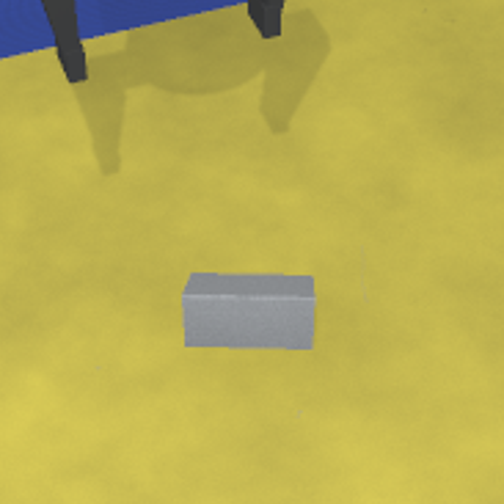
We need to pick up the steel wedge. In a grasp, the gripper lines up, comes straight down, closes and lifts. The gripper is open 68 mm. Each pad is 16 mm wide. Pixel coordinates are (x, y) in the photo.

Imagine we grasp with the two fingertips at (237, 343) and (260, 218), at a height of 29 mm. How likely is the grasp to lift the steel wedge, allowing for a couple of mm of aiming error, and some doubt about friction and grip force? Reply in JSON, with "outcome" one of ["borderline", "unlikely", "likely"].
{"outcome": "unlikely"}
